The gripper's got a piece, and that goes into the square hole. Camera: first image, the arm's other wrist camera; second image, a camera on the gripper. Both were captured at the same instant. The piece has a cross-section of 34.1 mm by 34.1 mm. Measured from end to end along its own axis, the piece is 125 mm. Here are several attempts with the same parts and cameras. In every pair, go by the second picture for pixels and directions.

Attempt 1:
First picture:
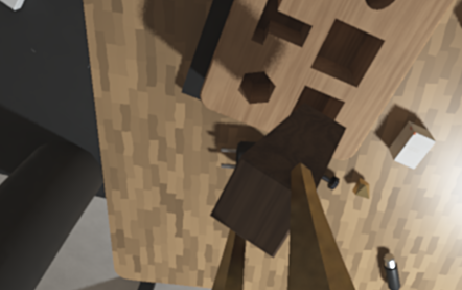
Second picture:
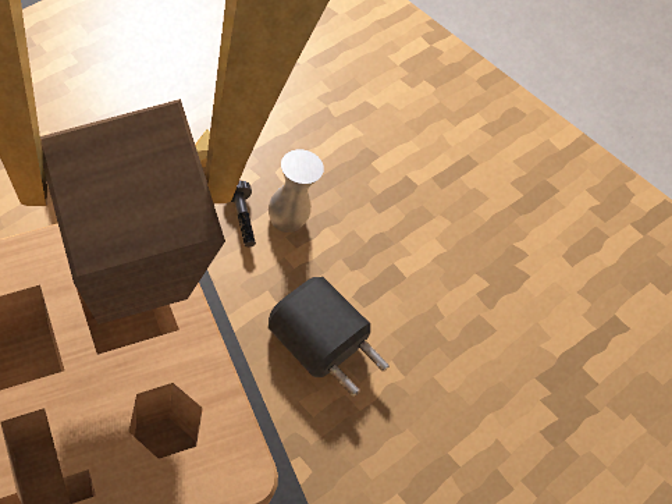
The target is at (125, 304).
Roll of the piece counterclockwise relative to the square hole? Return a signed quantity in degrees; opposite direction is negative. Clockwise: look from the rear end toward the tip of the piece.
-2
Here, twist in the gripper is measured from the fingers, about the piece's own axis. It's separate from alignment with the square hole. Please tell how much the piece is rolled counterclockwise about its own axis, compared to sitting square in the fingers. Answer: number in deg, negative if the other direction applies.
15
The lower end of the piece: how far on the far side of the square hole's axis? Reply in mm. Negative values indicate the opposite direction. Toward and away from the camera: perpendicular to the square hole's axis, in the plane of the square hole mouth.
-2.8
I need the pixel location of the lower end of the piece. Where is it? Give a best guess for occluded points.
(130, 267)

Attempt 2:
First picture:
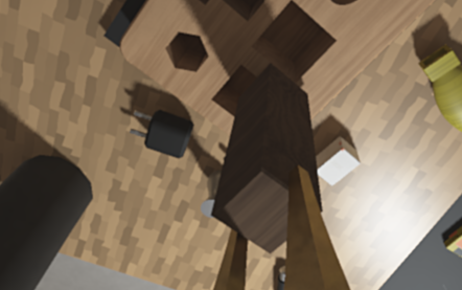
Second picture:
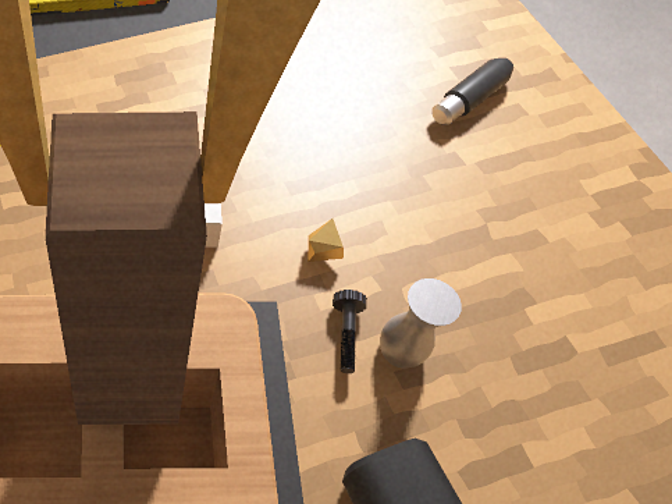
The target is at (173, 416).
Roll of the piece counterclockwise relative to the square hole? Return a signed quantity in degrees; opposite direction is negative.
0
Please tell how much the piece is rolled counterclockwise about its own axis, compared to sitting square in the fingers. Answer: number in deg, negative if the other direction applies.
0
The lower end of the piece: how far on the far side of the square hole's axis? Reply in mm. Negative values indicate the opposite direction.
11.8
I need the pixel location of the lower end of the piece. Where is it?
(127, 377)

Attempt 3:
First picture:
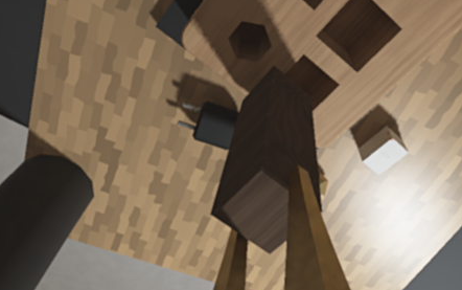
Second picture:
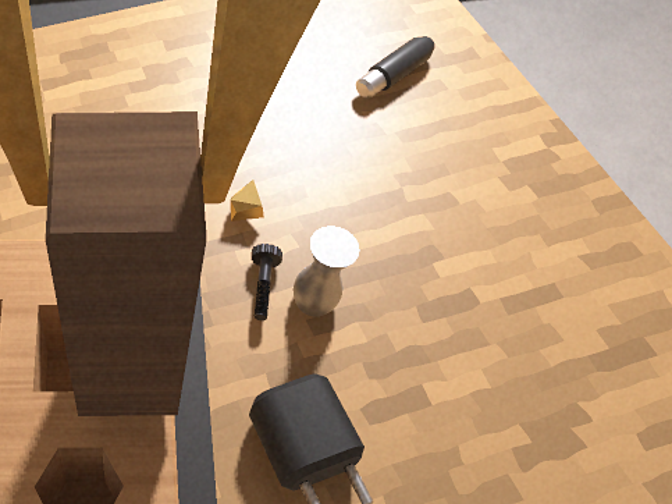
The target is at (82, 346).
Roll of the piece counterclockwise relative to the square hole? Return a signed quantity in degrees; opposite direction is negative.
0
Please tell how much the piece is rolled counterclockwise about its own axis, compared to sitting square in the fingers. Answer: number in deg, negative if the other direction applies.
0
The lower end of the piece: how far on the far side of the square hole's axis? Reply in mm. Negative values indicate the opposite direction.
-13.5
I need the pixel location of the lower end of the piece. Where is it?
(127, 368)

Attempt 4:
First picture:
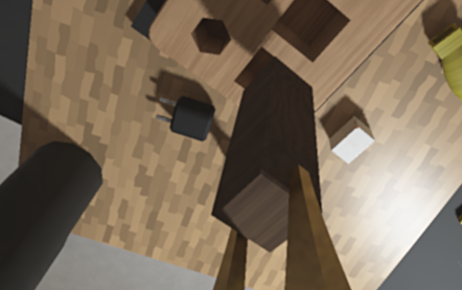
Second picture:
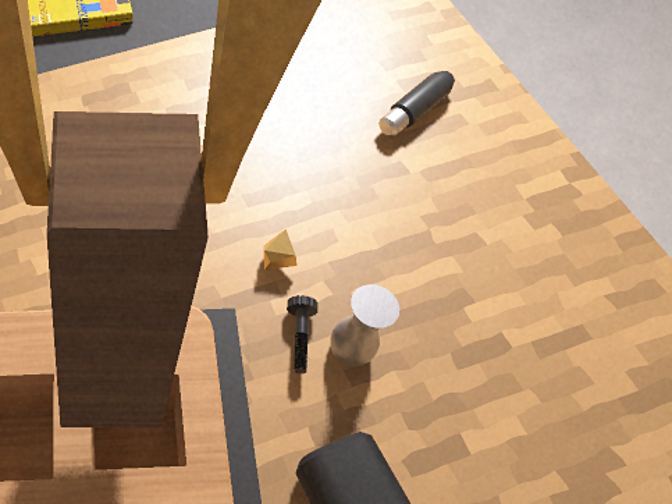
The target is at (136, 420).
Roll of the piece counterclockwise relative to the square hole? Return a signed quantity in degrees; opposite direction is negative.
-2
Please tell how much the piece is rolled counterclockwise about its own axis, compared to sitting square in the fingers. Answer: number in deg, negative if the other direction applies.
0
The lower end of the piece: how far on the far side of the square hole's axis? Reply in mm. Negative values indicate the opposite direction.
5.1
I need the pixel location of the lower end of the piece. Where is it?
(110, 380)

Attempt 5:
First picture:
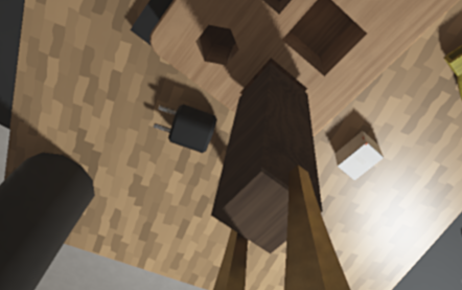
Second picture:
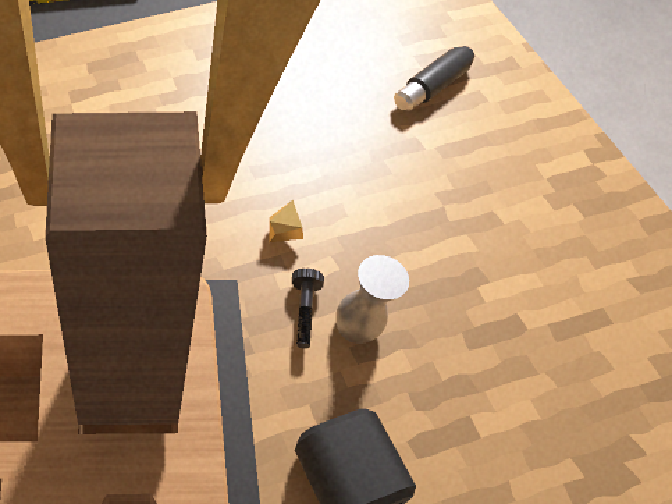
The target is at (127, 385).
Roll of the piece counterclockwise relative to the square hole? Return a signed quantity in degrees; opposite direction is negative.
0
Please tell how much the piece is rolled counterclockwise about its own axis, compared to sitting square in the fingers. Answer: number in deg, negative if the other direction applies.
0
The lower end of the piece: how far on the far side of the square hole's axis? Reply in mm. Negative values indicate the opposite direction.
0.0
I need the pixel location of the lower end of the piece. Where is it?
(127, 377)
